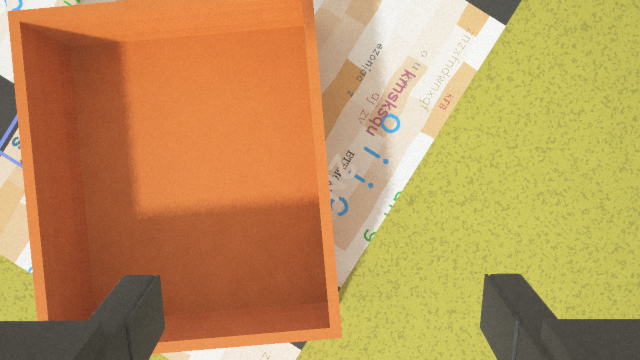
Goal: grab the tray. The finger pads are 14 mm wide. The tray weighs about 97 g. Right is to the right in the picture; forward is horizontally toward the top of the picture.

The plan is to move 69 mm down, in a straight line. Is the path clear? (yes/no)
yes

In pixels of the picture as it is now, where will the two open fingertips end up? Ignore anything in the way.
(221, 253) and (422, 253)
